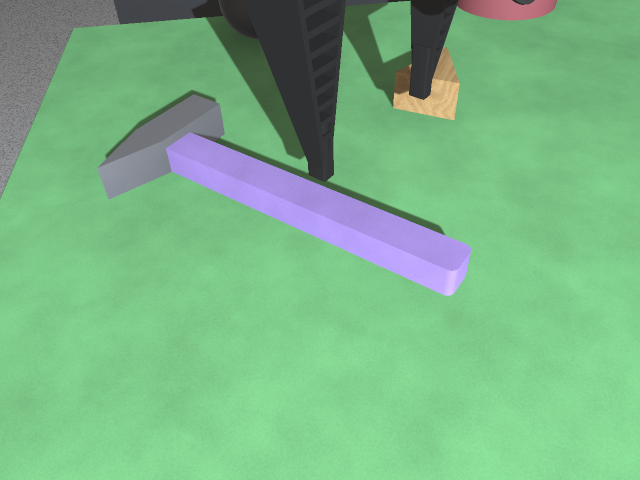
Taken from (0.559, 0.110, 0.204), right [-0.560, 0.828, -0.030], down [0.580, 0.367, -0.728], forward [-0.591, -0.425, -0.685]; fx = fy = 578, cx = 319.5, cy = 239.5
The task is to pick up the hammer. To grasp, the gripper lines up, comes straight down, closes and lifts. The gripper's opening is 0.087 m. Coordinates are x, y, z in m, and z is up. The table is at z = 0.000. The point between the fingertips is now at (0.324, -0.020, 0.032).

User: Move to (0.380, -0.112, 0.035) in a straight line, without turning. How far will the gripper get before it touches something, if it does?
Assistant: All the way
